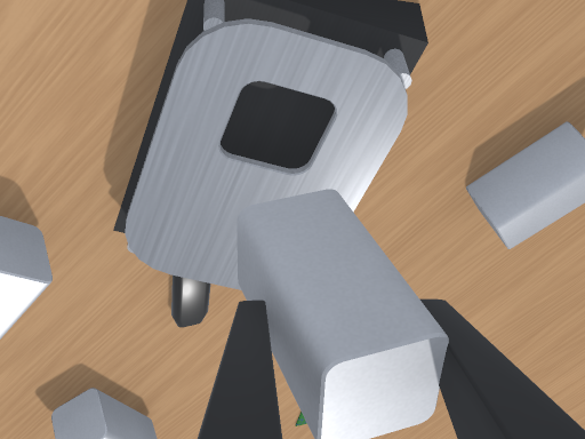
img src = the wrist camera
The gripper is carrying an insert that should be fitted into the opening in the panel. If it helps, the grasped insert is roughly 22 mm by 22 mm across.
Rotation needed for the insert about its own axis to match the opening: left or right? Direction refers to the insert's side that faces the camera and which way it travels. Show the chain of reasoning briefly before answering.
Across its tip, its midline runs from (238, 250) to (335, 228)
Matched to the opening, that would run from (241, 236) to (331, 241)
So it's rolled about 19° left
So: Right
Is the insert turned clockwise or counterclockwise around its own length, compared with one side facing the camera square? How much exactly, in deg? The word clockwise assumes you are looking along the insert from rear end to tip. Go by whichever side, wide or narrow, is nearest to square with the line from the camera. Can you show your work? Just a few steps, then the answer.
Across its tip, its midline runs from (238, 250) to (335, 228)
Square to the camera, that would run from (243, 266) to (331, 212)
So it's rolled about 25° clockwise
So: 25° clockwise
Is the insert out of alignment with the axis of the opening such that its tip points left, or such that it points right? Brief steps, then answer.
Tip at (287, 239)
30 mm back along its center line: (350, 342)
If it were straight, that would be at (298, 360)
The difference has a component of 53.6 px right
At about 5.77 px/mm, that's 53.6 / 5.77 = 9.3 mm
Its rear end leans asin(9.3 / 30) = 18° that way, so its tip points left
So: Left
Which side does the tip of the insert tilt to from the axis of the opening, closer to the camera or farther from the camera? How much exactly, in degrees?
4° farther
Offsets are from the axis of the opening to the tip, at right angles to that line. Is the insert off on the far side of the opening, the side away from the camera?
No
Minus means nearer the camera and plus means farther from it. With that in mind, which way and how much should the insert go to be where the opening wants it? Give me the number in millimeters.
+6.3 mm
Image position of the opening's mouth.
(276, 130)
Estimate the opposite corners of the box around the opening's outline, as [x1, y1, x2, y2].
[215, 77, 342, 178]
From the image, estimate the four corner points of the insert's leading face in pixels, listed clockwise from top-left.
(238, 208), (338, 187), (332, 267), (239, 289)
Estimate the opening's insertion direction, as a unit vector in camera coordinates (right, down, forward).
[0.00, -0.65, 0.76]
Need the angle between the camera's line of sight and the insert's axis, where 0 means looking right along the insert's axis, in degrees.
44
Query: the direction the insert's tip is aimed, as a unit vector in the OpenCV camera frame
[-0.30, -0.54, 0.78]
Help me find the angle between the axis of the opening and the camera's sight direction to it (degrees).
37
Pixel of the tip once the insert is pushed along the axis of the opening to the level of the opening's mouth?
(276, 110)
